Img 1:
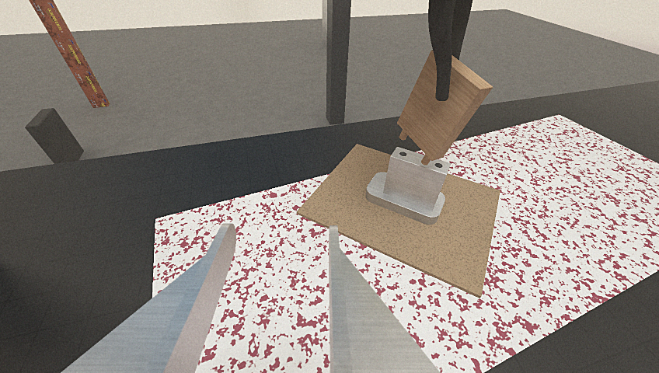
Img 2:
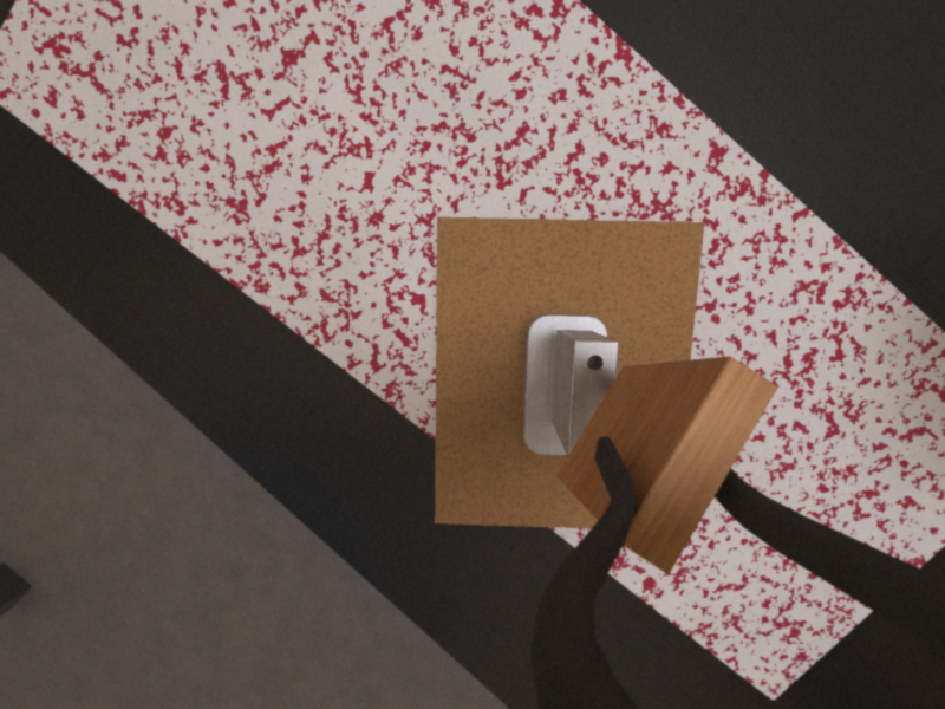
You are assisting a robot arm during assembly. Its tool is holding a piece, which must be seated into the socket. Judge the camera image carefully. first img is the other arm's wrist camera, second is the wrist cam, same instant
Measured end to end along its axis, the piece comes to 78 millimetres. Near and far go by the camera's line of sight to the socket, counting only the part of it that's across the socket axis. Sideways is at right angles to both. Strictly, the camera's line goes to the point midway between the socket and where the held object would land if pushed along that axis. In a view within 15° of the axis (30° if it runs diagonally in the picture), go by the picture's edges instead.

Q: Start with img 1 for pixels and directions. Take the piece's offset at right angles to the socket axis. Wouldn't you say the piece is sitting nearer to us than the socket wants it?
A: No

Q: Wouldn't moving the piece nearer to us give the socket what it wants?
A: Yes

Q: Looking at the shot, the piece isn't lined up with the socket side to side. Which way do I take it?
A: Right

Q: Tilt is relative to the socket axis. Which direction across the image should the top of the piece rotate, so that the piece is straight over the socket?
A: Left

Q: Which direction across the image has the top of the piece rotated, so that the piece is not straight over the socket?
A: Right

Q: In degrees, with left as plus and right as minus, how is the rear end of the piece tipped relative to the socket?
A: -12°

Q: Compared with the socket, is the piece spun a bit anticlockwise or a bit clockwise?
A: clockwise

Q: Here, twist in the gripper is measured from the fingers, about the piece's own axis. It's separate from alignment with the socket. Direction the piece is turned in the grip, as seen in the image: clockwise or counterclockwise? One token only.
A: clockwise

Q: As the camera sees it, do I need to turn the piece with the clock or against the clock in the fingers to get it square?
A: against

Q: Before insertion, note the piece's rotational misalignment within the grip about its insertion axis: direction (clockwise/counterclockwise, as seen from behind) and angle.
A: Clockwise, 31°

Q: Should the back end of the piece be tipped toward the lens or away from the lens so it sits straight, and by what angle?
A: Away from the lens, 4°

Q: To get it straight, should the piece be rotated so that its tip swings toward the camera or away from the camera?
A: Toward the camera
